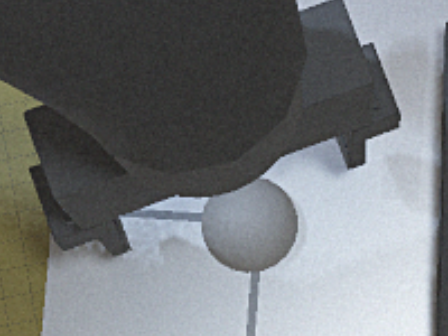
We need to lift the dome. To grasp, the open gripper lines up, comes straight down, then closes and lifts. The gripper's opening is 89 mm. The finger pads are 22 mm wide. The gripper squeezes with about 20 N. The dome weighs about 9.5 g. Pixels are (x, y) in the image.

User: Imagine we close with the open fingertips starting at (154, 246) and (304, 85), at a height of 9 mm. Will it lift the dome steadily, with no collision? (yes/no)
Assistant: no
